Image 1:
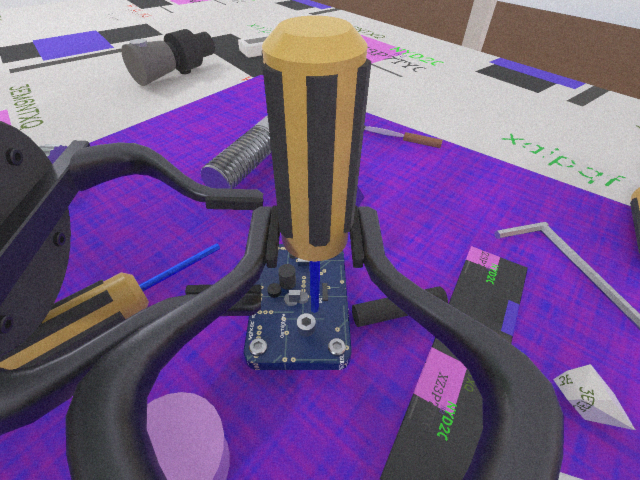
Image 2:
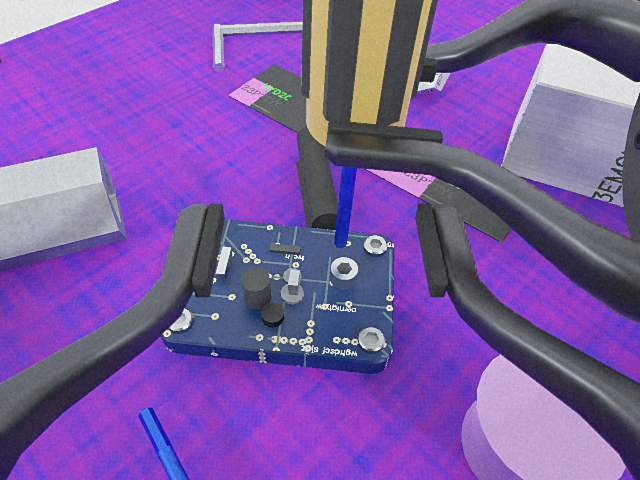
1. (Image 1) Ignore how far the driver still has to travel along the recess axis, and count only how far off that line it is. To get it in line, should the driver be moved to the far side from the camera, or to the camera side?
To the camera side, 1.6 mm.
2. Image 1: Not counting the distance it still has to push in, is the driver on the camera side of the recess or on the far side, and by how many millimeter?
On the far side, 1.6 mm.
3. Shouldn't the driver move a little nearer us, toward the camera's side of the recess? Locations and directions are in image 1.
Yes
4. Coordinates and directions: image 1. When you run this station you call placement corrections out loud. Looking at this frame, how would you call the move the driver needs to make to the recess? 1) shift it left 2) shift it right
1
